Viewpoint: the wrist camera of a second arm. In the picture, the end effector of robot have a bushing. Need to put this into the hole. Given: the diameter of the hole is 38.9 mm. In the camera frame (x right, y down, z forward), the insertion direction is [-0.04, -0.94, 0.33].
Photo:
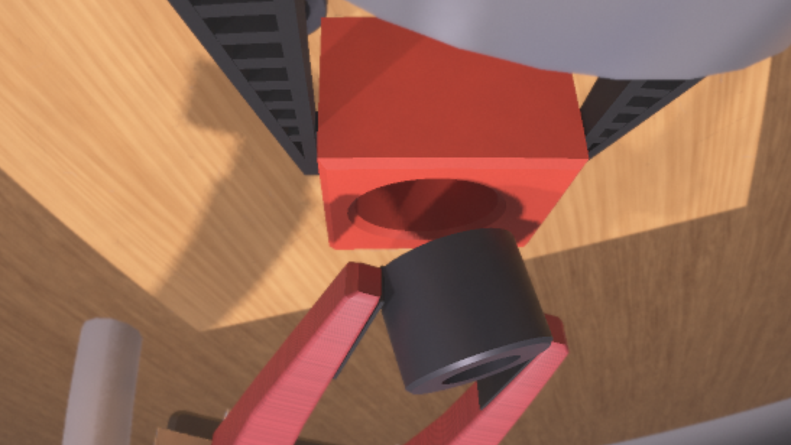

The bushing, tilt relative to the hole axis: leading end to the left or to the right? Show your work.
Leading end at (444,263)
20 mm back along its center line: (470,337)
If it were straight, that would be at (448,341)
The difference has a component of 21.4 px to the right
At about 4.13 px/mm, that's 21.4 / 4.13 = 5.2 mm
Its back end leans asin(5.2 / 20) = 15° that way, so its leading end points to the left
Answer: Left
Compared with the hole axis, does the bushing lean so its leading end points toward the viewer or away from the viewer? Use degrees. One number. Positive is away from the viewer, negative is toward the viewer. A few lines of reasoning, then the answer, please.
If it were straight, the bushing would be seen about 73° from end-on
It's seen about 72° from end-on
Its back end leans 73 - 72 = 1° toward the viewer, so its leading end points away from the viewer
Answer: 1
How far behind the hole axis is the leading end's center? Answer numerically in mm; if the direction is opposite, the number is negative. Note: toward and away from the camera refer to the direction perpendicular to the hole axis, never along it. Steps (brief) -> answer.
Leading end at (444,263), hole at (427,212)
Gap along the axis ≈ 16.5 mm
Pushed straight in, it lands at (440,202)
Its miss has a component of 9.2 px toward the viewer
Scale that way ≈ 1.46 px/mm
Offset = 9.2 / 1.46 = 6.3 mm
Answer: -6.3
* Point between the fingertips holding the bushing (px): (467,305)
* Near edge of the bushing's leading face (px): (443,236)
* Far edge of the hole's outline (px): (429,237)
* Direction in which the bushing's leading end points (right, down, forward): [-0.29, -0.89, 0.35]
